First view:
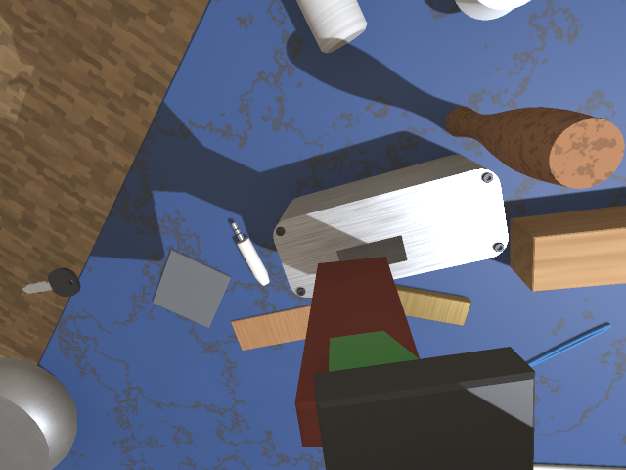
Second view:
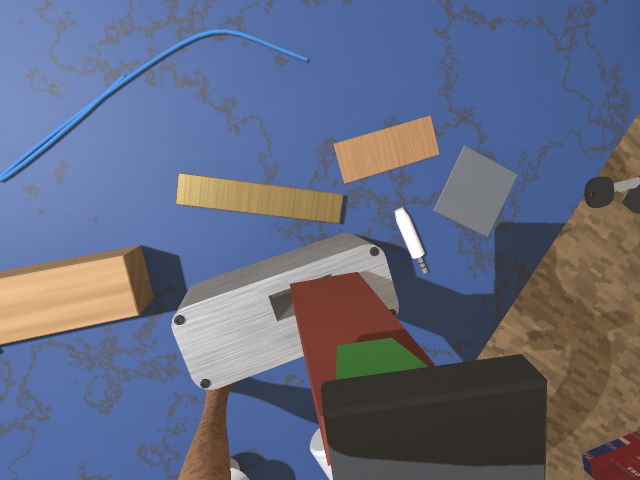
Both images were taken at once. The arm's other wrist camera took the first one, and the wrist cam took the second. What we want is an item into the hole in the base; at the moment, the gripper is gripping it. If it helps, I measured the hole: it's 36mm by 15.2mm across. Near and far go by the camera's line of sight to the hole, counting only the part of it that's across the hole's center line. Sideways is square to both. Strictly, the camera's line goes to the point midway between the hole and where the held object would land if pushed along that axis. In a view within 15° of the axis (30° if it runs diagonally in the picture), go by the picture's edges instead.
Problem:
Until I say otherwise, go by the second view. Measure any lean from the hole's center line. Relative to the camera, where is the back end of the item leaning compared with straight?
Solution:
Away from the camera

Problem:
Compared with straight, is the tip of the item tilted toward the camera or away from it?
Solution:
The tip is tilted 2.4° toward the camera.

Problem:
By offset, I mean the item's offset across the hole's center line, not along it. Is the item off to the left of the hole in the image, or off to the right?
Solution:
It's off to the right.

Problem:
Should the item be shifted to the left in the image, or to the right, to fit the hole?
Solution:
It should be shifted to the left.

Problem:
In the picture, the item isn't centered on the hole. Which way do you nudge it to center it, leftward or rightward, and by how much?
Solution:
Leftward, 12 mm

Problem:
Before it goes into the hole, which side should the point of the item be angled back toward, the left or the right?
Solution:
It should be angled back toward the left.

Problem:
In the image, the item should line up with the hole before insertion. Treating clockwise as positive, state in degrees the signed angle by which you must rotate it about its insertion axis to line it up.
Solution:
-9.0°
